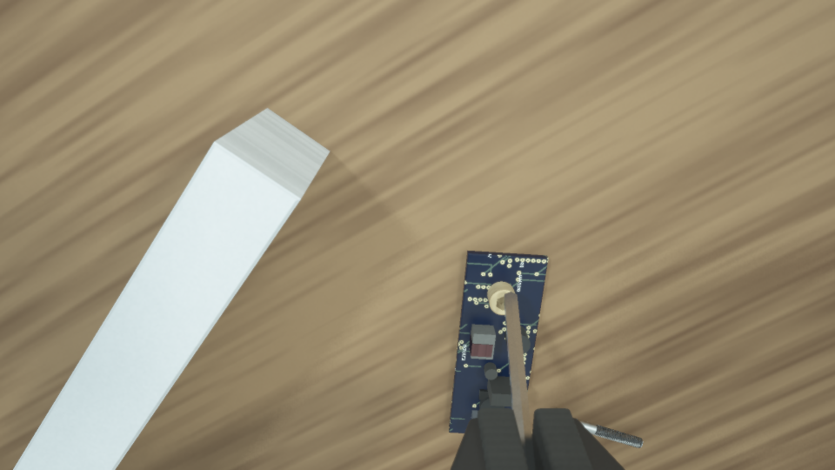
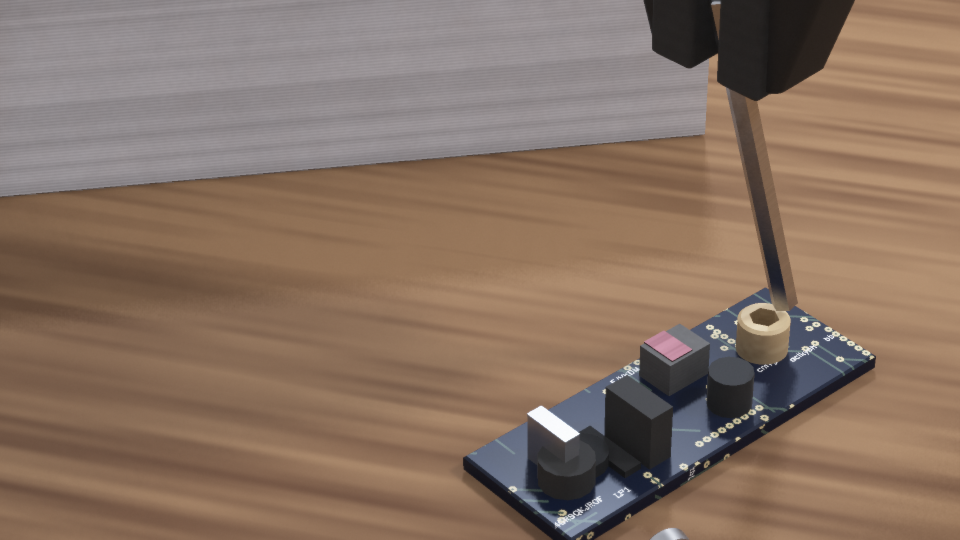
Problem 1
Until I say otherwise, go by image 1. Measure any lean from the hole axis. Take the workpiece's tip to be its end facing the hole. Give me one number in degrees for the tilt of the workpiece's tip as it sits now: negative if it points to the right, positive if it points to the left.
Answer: -9°

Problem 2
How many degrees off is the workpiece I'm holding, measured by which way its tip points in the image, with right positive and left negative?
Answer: 9°

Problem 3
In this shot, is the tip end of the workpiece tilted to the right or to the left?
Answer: It's tilted to the right.

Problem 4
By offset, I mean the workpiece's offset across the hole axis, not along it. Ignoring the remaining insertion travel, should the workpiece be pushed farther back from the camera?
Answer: Yes.

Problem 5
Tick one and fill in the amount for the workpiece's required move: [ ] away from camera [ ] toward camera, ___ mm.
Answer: Away from camera, 2.0 mm

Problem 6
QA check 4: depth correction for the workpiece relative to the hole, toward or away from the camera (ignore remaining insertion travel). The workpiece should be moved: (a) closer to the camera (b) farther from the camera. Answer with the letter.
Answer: b

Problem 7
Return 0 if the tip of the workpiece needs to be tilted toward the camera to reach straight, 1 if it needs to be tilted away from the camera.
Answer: 1

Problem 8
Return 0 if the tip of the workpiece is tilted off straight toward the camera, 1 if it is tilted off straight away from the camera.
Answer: 0

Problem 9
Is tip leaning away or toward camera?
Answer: toward

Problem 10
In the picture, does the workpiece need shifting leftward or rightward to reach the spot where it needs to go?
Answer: It needs shifting leftward.
